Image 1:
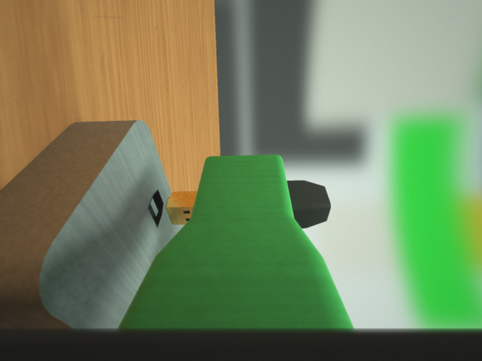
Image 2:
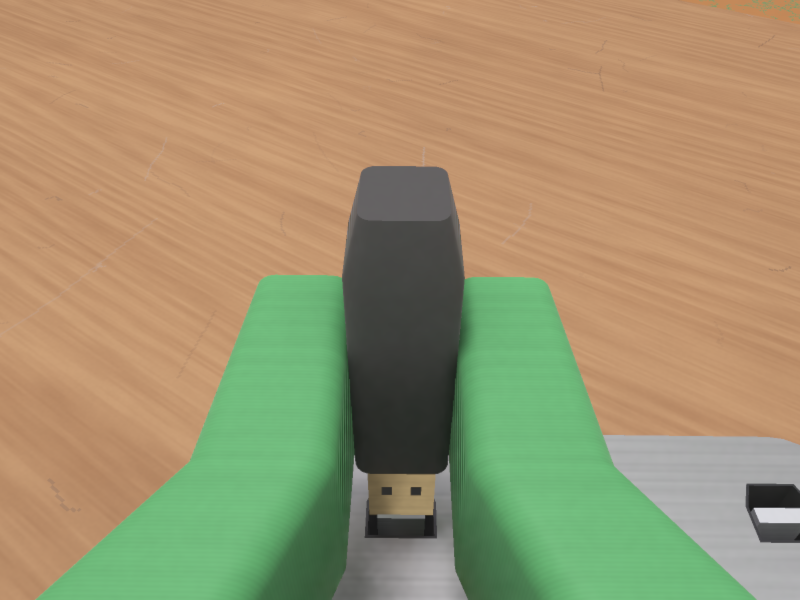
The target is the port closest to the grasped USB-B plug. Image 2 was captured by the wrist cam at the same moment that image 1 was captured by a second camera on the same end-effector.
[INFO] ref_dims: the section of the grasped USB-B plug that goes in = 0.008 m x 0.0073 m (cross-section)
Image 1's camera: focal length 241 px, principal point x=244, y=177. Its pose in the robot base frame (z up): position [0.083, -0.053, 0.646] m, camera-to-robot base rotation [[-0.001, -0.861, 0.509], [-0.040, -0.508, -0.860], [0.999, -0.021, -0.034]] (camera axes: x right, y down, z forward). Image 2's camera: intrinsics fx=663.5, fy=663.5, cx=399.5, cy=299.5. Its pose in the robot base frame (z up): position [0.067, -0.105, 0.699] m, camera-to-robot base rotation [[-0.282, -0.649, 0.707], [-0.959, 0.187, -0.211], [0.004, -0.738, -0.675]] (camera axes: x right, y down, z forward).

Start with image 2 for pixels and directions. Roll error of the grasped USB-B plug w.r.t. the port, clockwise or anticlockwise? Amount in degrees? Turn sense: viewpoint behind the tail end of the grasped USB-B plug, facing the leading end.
0.0°
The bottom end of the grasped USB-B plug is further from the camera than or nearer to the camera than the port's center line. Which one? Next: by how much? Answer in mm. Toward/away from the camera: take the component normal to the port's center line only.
0.0 mm
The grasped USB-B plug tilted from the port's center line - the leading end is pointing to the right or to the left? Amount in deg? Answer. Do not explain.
0.0°
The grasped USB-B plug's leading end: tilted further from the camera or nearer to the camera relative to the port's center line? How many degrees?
0.3° nearer
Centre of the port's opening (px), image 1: x=156, y=207
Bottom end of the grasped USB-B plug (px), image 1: x=171, y=206
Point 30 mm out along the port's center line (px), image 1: x=256, y=205
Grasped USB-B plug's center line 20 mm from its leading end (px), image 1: x=237, y=205
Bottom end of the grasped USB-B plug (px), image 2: x=401, y=490
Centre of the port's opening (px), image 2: x=401, y=507
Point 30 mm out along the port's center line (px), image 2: x=402, y=356
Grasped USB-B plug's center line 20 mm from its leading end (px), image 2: x=402, y=390
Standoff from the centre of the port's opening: 4.4 mm
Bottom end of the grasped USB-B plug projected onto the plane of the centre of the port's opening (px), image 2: x=401, y=507
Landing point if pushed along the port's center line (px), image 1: x=157, y=207
